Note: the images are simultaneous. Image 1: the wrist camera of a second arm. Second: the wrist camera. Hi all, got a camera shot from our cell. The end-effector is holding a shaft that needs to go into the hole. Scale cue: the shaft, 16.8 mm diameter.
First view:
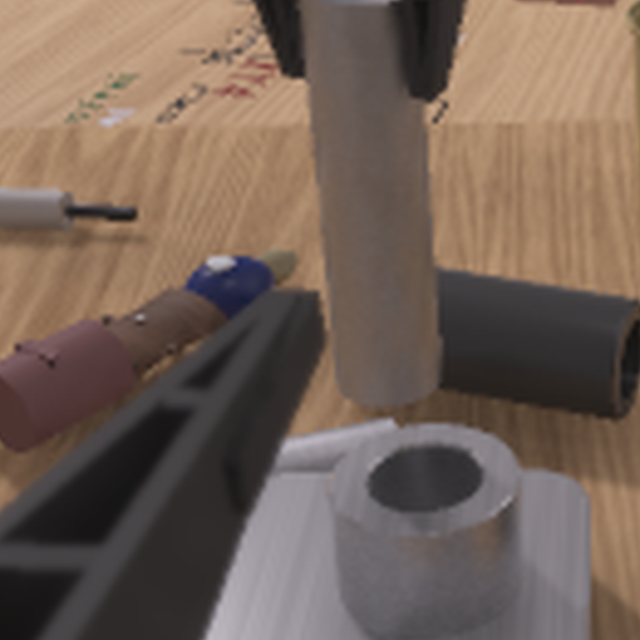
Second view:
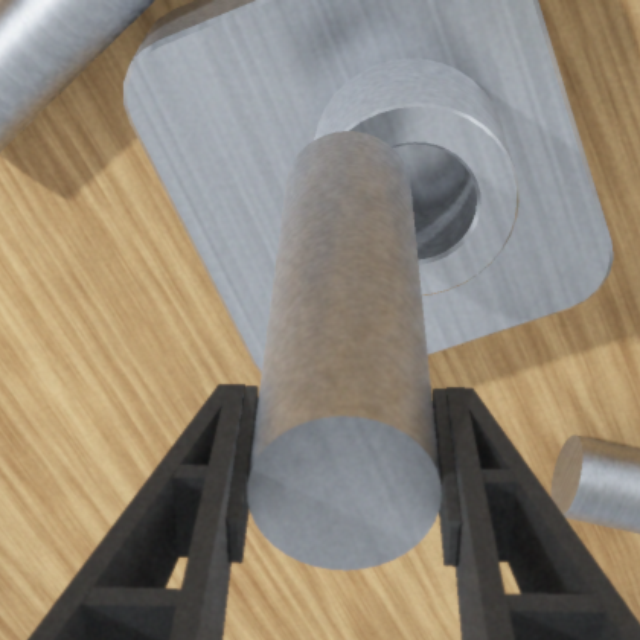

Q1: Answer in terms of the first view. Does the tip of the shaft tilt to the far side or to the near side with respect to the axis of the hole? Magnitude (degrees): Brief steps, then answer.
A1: If it were straight, the shaft would be seen about 58° from end-on
It's seen about 58° from end-on
Its back end leans 58 - 58 = 0°
Answer: 0°
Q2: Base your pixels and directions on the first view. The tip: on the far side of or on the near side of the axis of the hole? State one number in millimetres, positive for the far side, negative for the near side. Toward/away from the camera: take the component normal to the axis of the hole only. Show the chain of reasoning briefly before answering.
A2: The first view: tip at (389, 378), hole at (425, 475)
The second view: tip at (348, 190), hole at (414, 205)
Let g be the gap along the axis, d the offset away from the first view's camera, and s the offset to the right in the first view
s ≈ -4.6 mm
In the first view it looks 16.2 mm out along the axis: 0.81 g + 0.58 d + 0.01 s = 16.2
In the second view it looks -2.9 mm out along the axis: 0.41 g - 0.84 d - 0.36 s = -2.9
Solving: g = 12.0 mm, d = 11.3 mm
Answer: 11.3
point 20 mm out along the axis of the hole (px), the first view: (418, 370)
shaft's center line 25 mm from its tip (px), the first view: (378, 242)
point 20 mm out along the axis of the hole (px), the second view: (420, 267)
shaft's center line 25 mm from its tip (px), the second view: (347, 276)
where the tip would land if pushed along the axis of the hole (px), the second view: (348, 157)
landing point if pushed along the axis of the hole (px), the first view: (394, 439)
